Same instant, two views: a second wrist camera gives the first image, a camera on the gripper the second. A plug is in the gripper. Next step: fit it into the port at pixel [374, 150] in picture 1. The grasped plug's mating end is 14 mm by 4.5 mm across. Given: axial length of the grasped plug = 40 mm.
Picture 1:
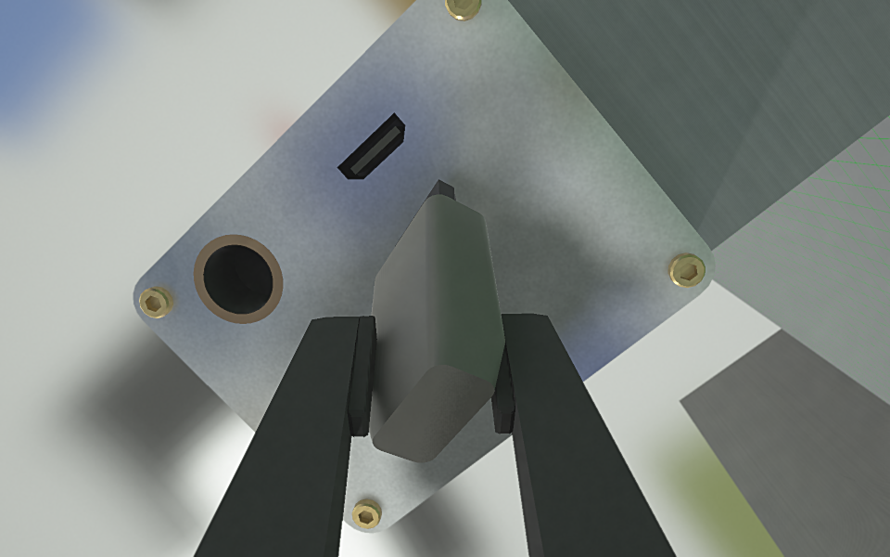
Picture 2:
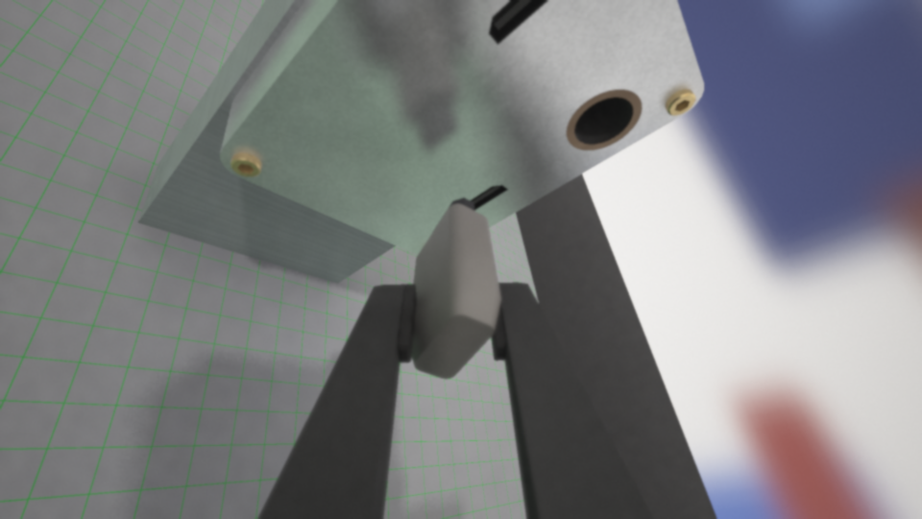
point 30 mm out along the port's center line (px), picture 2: x=503, y=293

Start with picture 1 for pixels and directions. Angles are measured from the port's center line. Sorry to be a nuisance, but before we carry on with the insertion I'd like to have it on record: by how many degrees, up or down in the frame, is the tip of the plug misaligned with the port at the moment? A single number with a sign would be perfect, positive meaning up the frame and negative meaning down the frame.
+23°

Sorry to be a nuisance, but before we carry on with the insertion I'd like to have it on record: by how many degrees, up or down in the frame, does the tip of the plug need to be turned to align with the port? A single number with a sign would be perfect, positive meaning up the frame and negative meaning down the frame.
-23°
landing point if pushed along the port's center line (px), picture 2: x=444, y=177
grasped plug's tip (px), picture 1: x=428, y=219
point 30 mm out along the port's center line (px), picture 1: x=328, y=159
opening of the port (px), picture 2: x=483, y=198
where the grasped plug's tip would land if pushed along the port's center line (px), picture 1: x=436, y=208
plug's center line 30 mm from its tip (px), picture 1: x=430, y=352

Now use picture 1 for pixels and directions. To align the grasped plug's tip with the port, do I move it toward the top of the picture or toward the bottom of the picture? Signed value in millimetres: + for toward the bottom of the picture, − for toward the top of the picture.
-10.1

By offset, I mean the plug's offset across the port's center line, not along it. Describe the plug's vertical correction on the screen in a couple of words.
Move it up

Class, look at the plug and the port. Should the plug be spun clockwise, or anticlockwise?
clockwise

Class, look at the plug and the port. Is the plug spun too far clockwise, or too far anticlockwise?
anticlockwise
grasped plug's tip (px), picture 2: x=450, y=220

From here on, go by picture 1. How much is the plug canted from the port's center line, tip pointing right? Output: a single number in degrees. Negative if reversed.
-6

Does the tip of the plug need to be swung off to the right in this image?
Yes.
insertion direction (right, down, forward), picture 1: [0.08, -0.24, 0.97]
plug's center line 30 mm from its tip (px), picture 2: x=452, y=306
